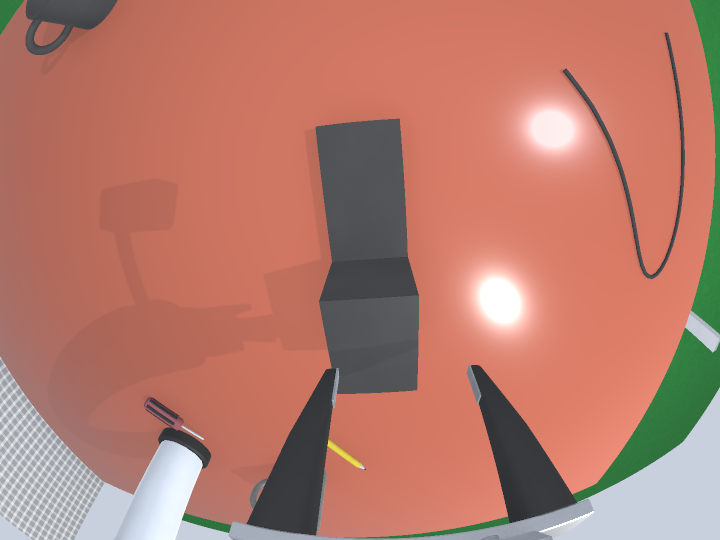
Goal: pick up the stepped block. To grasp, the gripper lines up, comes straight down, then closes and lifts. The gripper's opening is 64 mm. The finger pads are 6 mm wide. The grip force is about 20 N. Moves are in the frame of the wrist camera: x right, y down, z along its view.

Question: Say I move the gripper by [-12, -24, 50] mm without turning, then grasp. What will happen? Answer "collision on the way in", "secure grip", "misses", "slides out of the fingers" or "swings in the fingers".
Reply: secure grip
